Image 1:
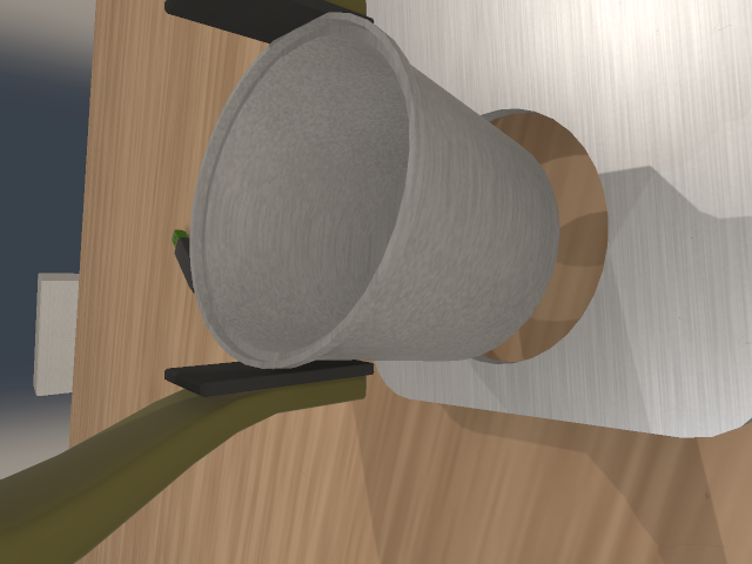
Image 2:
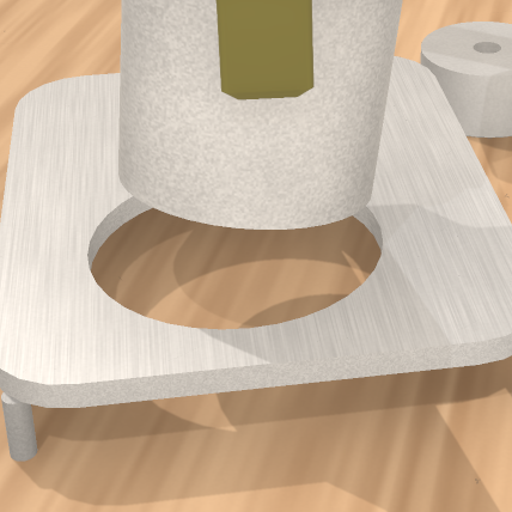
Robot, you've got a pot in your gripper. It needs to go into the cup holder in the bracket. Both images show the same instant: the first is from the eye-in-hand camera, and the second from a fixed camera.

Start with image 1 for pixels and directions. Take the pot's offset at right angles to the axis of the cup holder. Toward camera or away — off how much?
3.0 mm toward the camera.
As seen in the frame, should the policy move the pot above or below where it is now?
Above
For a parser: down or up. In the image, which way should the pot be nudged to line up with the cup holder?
up
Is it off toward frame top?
No
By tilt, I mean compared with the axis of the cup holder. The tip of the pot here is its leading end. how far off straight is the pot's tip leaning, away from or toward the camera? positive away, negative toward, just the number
+6°
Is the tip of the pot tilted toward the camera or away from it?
away
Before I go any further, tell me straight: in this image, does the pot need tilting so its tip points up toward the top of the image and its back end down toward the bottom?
Yes
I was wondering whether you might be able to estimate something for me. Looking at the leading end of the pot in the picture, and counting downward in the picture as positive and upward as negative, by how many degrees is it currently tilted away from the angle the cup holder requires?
+9°
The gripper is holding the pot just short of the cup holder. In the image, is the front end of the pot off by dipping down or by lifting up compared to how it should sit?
down
